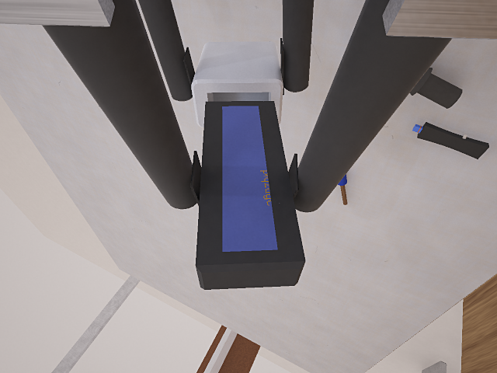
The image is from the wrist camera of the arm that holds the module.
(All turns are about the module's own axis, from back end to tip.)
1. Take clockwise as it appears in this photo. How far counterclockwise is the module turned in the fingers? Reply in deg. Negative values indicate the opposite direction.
0
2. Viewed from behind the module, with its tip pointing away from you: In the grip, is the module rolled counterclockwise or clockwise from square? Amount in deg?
0°
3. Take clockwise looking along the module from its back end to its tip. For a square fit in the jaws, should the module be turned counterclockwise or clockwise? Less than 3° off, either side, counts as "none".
none
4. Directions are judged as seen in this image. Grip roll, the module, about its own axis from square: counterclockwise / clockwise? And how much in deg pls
0°
